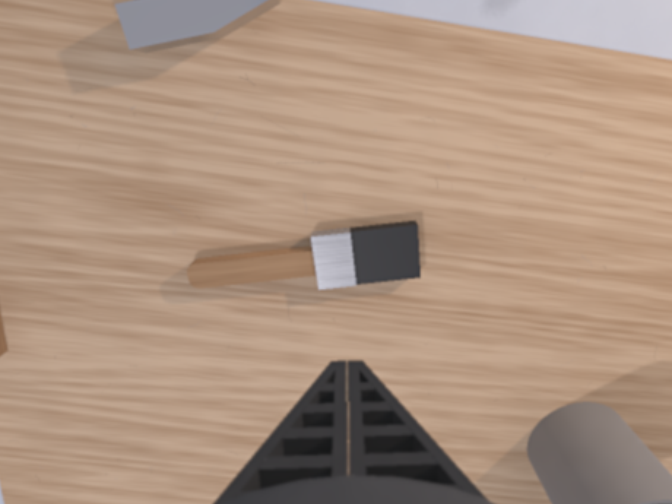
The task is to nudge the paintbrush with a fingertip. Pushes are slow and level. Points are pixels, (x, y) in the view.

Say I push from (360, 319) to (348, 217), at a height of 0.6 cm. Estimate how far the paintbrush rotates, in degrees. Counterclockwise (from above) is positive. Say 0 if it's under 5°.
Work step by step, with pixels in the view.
In the view, it goes mostly up.
The center of mass is at (320, 260).
The push's line passes right of the center of mass.
Pushing up, right of the center of mass, turns it counterclockwise.
Answer: 35
